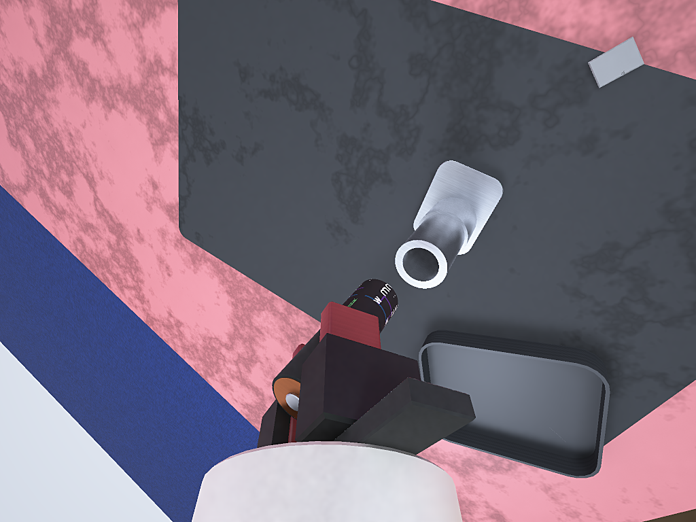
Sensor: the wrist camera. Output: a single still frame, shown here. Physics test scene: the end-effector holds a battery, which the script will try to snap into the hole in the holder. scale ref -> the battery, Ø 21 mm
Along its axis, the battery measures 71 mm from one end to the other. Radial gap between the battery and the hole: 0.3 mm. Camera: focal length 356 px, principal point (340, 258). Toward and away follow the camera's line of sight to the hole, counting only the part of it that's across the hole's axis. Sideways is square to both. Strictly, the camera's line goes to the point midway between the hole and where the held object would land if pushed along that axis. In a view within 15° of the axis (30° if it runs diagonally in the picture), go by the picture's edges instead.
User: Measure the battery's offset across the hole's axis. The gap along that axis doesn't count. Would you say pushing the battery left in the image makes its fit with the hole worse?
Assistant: Yes
